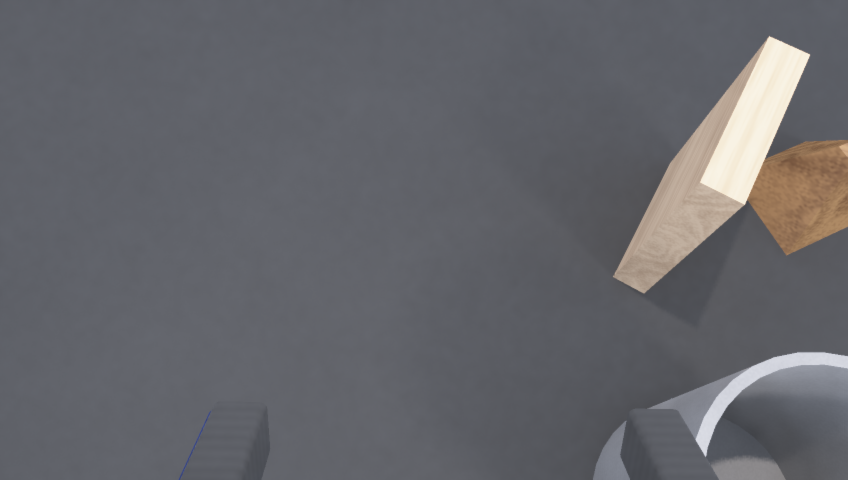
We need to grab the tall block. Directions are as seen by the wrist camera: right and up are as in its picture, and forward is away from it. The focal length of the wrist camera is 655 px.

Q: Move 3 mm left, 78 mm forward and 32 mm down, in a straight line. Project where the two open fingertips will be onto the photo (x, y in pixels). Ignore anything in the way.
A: (320, 458) and (537, 462)

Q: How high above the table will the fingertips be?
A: 61 mm

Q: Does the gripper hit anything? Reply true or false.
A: false
